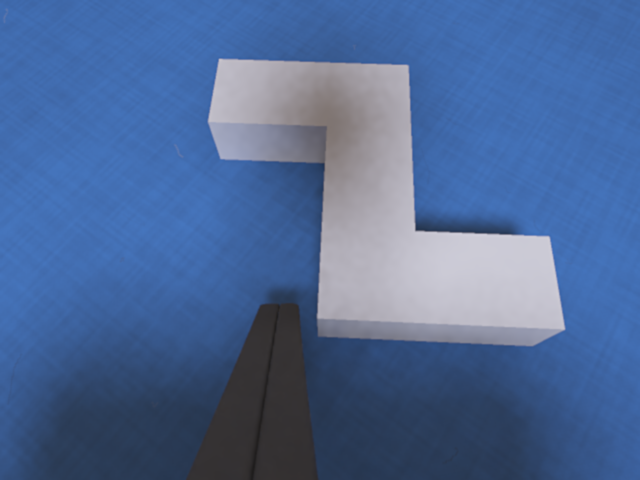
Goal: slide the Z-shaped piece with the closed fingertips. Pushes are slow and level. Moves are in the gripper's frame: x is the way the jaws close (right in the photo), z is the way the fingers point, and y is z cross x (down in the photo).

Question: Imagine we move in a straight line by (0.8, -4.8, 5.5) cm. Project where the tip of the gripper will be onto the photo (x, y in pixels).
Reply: (310, 83)

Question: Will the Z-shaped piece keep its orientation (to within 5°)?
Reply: No.
